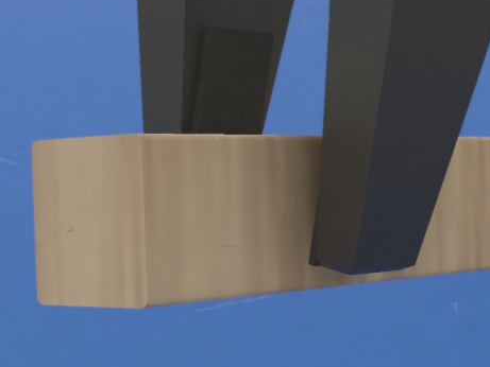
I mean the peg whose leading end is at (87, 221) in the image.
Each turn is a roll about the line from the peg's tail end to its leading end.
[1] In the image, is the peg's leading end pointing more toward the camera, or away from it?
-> Toward
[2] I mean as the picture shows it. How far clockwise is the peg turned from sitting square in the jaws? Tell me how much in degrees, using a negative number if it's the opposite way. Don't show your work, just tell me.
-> -13
